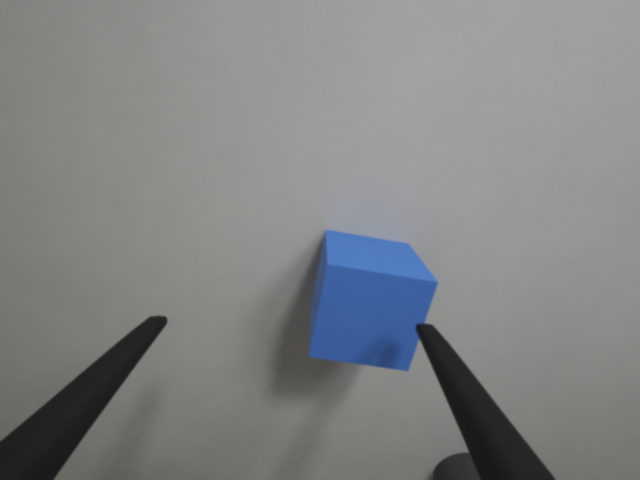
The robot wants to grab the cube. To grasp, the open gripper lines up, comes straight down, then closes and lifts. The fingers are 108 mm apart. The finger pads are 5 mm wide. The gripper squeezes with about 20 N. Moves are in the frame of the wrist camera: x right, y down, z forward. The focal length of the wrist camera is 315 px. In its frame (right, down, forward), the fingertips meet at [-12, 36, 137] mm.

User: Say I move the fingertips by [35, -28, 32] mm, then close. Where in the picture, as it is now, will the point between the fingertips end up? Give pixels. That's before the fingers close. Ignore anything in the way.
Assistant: [361, 255]

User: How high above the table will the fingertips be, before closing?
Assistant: 26 mm

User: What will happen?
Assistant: It's held firmly, and lifts cleanly.

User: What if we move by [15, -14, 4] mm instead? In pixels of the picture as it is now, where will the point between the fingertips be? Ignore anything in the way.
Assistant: [326, 290]

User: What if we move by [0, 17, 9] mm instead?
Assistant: [294, 355]

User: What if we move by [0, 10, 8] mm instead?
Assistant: [293, 340]

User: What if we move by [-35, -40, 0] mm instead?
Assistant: [211, 230]
